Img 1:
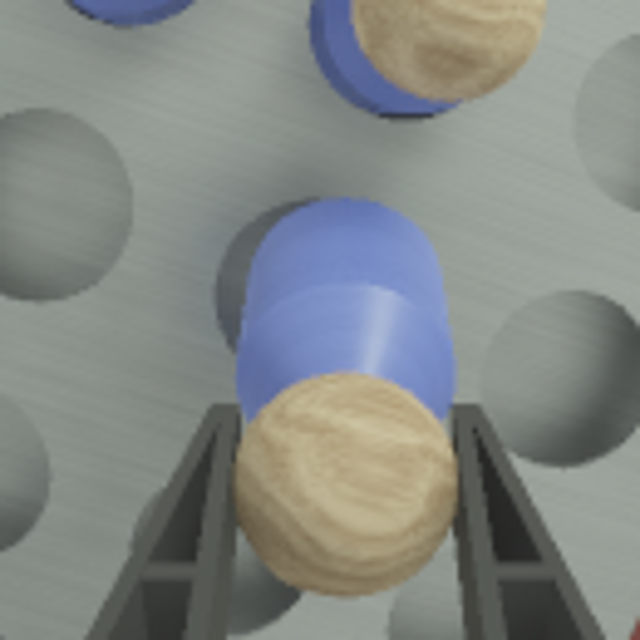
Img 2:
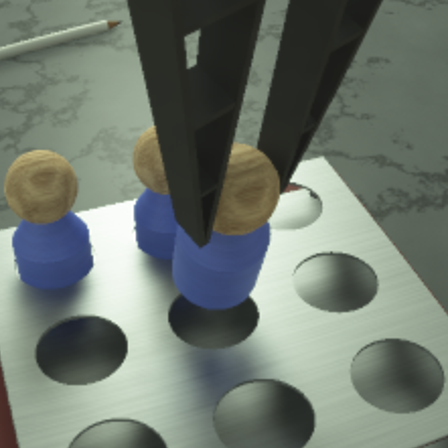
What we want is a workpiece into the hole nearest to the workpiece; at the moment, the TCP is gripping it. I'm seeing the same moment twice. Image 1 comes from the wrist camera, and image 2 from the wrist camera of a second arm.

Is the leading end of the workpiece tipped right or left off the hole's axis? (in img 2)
Left

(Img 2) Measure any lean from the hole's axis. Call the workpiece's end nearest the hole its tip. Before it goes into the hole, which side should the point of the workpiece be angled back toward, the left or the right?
It should be angled back toward the right.

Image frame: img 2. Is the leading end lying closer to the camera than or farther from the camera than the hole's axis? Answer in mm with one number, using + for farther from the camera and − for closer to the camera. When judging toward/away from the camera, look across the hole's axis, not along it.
5

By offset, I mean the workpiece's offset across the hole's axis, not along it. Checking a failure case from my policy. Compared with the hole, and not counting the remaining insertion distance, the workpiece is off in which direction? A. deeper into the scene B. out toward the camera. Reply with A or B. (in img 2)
A

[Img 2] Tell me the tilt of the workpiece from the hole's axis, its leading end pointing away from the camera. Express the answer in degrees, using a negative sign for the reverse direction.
19
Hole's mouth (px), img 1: (311, 296)
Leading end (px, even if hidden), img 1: (345, 285)
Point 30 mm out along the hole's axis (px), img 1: (331, 329)
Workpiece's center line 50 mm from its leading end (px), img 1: (345, 493)
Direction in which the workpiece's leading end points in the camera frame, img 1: [0.00, -0.48, 0.88]
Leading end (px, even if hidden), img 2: (214, 271)
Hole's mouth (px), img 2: (213, 314)
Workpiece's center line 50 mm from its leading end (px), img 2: (234, 186)
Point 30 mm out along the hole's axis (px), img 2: (212, 247)
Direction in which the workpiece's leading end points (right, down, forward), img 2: [-0.06, 0.54, 0.84]
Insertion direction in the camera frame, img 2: [0.05, 0.79, 0.61]
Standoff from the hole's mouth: 15 mm
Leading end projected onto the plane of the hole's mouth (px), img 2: (215, 303)
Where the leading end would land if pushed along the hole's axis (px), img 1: (334, 272)
